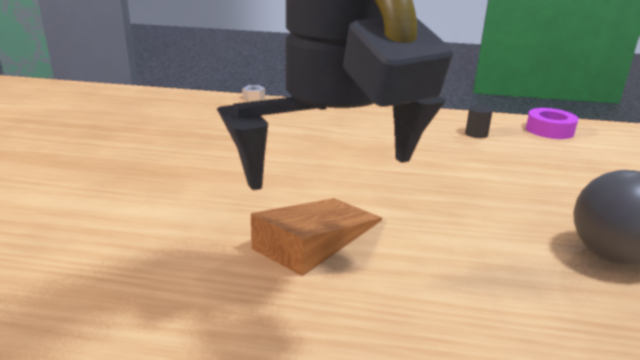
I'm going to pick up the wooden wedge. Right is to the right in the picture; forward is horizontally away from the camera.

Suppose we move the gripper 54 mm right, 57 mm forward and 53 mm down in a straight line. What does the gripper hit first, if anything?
Nothing
